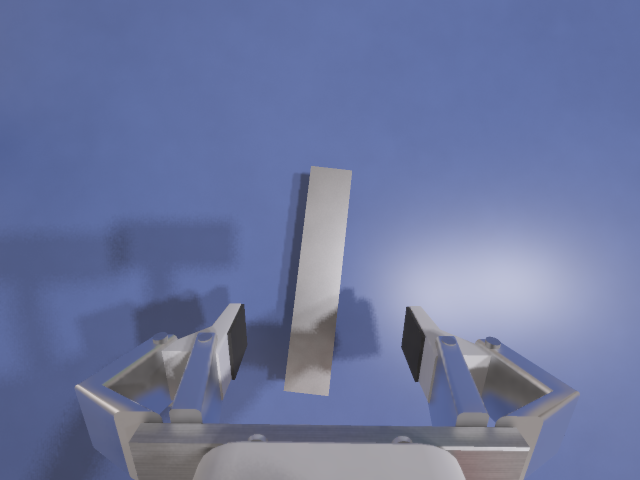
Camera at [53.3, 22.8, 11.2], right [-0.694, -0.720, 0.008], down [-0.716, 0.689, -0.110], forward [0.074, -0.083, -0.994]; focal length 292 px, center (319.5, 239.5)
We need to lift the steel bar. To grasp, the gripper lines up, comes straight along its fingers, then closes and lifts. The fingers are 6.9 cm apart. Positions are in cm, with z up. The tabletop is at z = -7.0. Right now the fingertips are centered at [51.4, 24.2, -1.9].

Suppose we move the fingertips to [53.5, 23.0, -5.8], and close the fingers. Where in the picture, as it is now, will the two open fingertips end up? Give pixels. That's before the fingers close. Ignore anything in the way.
[253, 271] and [372, 273]

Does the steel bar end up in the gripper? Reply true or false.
true

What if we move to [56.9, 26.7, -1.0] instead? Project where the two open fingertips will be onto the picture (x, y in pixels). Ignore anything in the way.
[106, 272] and [273, 275]

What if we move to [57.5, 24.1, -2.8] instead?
[166, 226] and [309, 228]

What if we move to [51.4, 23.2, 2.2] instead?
[237, 325] and [464, 328]
